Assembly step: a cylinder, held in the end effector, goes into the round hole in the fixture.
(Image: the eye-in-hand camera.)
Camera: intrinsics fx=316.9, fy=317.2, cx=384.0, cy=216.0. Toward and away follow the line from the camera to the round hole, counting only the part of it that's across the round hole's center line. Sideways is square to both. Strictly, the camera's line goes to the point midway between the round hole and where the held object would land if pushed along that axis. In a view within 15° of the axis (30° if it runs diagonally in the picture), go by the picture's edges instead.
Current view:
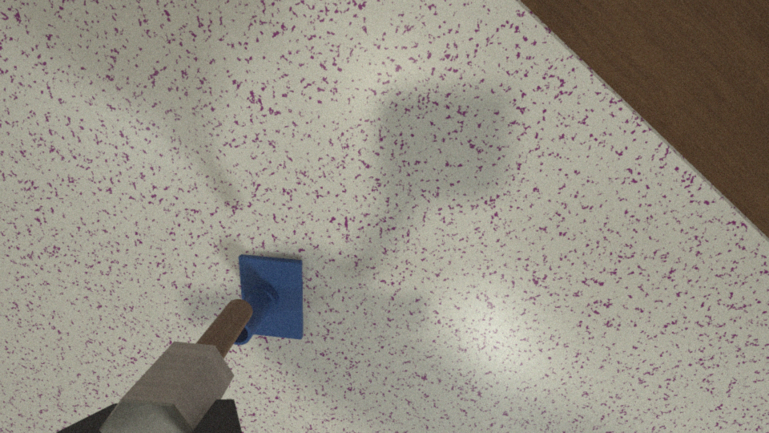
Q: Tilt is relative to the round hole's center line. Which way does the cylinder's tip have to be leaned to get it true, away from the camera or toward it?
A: Toward
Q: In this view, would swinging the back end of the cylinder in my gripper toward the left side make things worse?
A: No
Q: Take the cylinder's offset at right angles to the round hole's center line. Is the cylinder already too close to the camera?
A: Yes
